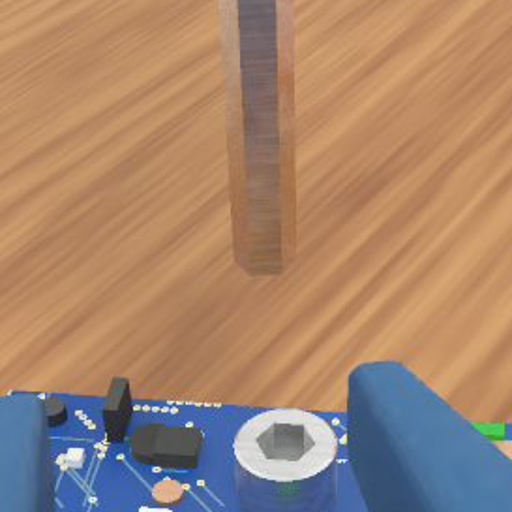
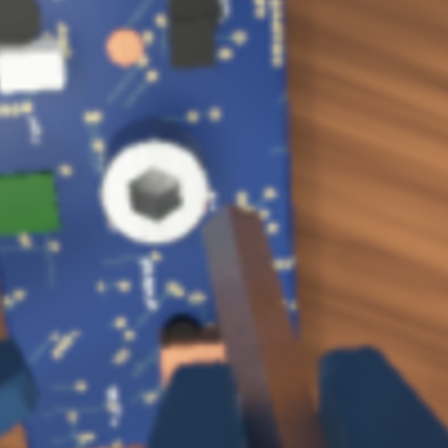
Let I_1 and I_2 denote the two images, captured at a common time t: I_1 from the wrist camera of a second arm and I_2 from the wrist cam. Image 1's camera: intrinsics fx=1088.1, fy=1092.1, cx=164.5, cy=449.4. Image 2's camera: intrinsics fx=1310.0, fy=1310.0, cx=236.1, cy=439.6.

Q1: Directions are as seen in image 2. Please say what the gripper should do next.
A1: Turn the grasped hex bit 10° clockwise, as seen from its rear end. Shift the grasped hex bit 9.4 mm left and 3.0 mm away from the camera. Then push it straight in.

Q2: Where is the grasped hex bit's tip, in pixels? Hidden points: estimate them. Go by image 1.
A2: [265, 262]

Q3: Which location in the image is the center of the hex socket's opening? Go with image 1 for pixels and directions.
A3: [285, 441]

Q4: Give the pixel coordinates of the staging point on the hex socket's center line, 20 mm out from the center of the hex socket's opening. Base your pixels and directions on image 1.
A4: [282, 327]

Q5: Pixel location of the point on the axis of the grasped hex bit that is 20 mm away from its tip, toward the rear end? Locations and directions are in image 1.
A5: [260, 119]

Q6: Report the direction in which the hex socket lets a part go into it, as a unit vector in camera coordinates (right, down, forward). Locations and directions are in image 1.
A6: [0.10, 0.72, 0.69]

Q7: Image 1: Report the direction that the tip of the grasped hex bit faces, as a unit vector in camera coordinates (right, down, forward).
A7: [0.09, 0.73, 0.68]

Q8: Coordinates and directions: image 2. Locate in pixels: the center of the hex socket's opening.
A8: [155, 194]

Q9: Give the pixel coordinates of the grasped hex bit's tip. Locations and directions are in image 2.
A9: [234, 232]

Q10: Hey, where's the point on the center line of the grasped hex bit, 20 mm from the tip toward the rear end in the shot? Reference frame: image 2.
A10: [251, 306]

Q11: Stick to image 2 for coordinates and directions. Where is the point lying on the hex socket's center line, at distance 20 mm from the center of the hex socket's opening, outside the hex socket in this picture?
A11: [158, 254]

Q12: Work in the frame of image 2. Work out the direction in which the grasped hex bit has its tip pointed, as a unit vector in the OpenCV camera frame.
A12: [-0.09, -0.52, 0.85]

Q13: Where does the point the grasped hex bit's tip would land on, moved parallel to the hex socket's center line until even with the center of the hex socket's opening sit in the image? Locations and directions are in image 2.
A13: [221, 164]

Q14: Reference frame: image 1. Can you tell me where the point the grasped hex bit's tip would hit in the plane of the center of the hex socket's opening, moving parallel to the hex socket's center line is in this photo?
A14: [270, 396]
